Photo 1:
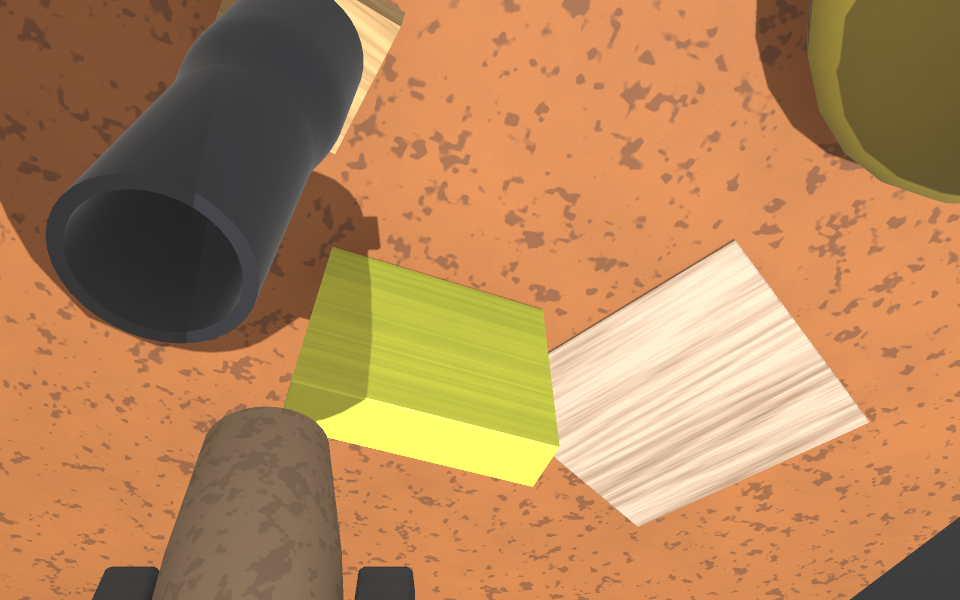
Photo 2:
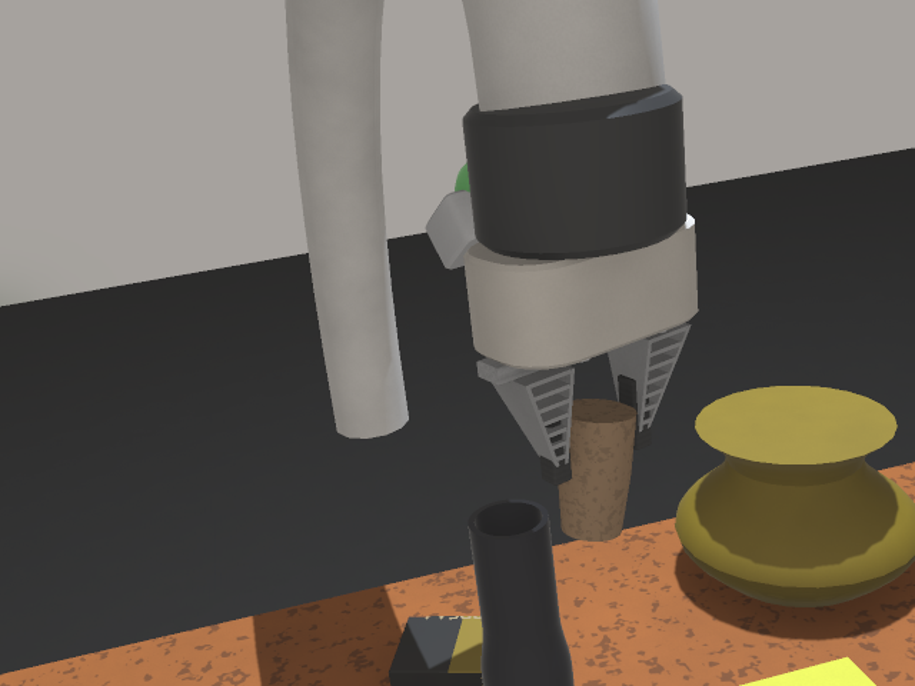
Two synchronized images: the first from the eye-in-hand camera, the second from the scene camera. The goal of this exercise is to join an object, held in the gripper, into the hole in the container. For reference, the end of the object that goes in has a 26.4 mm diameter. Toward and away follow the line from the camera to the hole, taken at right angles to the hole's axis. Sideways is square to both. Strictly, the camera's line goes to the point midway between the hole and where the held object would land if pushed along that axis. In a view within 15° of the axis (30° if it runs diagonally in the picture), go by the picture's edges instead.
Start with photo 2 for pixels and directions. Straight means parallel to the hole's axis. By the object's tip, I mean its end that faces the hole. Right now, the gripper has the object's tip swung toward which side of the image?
Left
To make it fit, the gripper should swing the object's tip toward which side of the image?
Right
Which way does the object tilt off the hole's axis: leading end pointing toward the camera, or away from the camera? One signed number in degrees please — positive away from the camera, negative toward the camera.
-5
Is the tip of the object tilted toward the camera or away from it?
toward
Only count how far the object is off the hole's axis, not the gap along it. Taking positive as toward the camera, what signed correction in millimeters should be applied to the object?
-23.2 mm
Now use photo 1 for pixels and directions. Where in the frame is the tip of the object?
(267, 449)
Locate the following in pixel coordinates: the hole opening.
(155, 266)
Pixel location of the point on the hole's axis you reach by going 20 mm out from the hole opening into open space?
(98, 352)
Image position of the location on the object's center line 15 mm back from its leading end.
(259, 519)
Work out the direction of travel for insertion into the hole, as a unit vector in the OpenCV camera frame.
[0.00, -0.61, 0.79]
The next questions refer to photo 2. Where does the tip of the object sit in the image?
(591, 528)
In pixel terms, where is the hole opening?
(508, 518)
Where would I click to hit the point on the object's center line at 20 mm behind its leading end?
(593, 477)
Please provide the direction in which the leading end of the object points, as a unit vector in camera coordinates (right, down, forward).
[-0.01, 0.97, 0.24]
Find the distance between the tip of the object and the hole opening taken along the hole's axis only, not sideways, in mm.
5.2
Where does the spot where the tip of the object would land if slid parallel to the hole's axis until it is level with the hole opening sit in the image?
(592, 541)
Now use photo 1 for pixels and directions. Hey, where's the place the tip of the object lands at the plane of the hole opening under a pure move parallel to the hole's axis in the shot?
(274, 427)
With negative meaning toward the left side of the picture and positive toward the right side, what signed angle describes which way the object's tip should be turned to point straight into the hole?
+8°
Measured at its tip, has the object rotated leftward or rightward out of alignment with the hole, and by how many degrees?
Leftward, 8°
